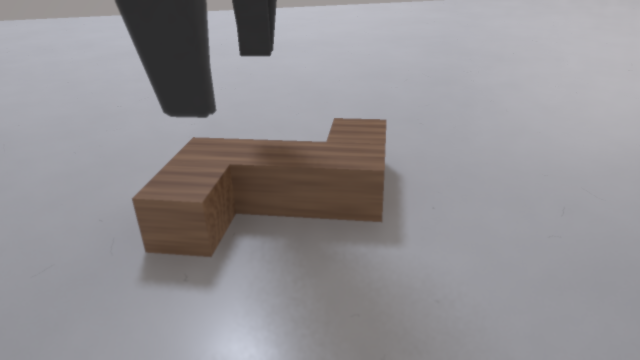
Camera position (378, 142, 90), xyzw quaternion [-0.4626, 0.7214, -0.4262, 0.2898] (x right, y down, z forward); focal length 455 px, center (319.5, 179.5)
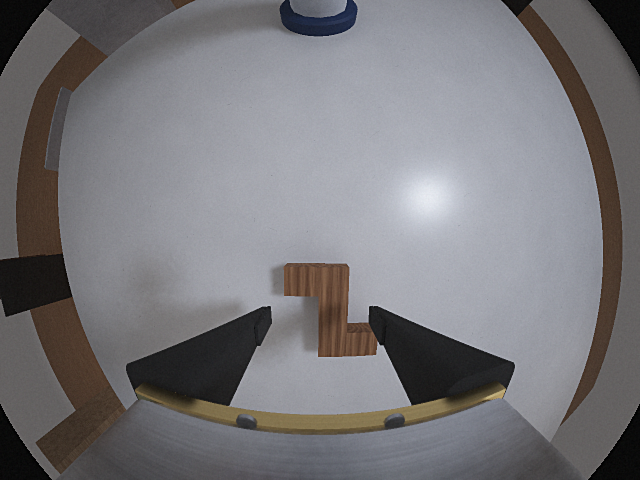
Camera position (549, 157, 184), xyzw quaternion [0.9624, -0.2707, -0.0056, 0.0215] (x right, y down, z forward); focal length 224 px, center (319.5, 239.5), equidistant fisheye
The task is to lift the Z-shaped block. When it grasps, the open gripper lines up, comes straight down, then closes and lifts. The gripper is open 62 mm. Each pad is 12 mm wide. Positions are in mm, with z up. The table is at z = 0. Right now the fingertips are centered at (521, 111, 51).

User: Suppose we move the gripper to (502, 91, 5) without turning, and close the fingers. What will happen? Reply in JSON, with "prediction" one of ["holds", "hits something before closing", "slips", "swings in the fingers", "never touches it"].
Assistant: {"prediction": "hits something before closing"}

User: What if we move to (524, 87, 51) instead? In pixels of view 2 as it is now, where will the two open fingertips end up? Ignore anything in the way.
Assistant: (295, 341) and (387, 338)

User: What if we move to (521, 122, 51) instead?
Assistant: (262, 300) and (360, 301)

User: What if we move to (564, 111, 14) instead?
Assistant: (326, 271) and (403, 269)

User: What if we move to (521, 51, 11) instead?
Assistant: (320, 352) and (389, 348)
